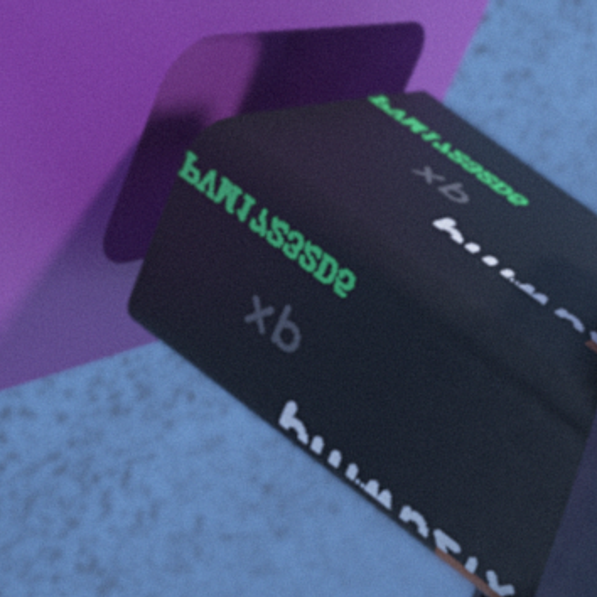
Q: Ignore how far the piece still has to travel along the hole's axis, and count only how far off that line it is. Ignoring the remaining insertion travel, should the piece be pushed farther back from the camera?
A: No.
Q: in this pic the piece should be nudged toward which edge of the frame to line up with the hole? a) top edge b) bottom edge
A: a
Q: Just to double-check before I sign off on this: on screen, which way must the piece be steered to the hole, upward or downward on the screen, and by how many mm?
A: Upward, 3.8 mm
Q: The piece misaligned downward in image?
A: Yes
